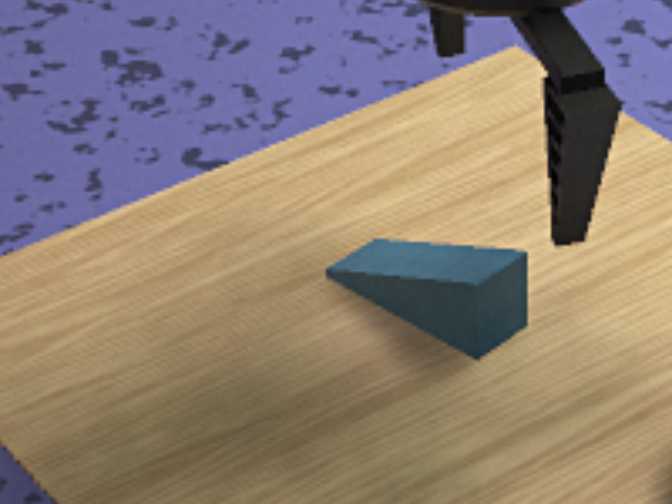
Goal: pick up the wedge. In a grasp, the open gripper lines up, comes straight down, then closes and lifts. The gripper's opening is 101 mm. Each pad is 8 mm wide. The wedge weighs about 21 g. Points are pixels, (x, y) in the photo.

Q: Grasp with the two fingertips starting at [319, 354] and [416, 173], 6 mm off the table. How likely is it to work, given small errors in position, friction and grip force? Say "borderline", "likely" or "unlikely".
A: unlikely
